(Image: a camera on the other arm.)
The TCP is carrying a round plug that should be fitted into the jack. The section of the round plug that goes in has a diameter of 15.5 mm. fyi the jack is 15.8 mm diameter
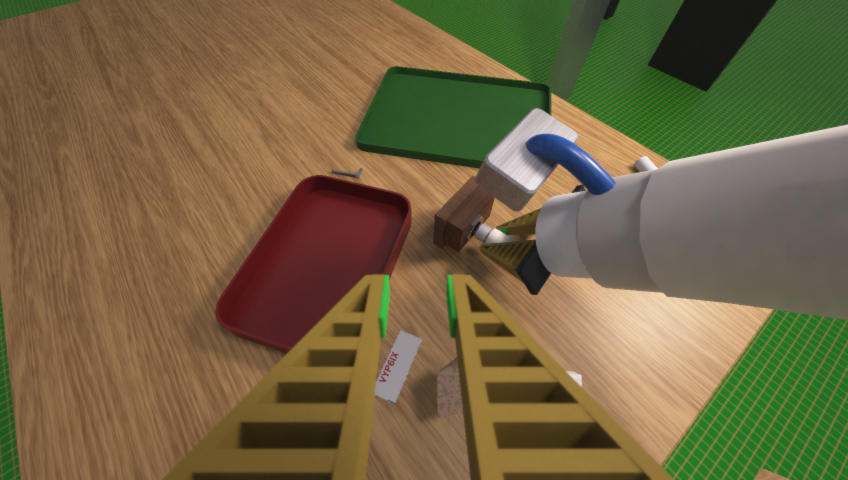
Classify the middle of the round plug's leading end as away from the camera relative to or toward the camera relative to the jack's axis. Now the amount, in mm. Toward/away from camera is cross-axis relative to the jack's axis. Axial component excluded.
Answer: Unclear from this view: probably between 15.0 mm toward and 2.0 mm away. I'd look again from closer, or from another side.
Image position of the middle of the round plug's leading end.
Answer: [477, 229]
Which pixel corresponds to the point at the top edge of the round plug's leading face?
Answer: [480, 224]
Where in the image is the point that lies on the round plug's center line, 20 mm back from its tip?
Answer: [495, 240]
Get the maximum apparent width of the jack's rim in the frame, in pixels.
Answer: 17 px
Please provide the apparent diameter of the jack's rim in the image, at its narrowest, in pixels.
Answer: 4 px
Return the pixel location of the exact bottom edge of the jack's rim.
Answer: [471, 235]
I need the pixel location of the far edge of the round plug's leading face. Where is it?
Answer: [478, 230]
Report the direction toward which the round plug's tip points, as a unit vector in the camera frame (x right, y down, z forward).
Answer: [-0.78, -0.52, 0.36]
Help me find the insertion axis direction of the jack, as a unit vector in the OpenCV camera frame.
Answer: [-0.78, -0.52, 0.35]
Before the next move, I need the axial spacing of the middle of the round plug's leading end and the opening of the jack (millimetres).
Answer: 1.5 mm
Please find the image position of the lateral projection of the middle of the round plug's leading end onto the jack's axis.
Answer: [477, 229]
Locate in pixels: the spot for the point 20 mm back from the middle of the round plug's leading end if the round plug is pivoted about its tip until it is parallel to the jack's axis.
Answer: [495, 240]
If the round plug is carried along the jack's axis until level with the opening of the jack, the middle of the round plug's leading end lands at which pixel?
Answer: [475, 228]
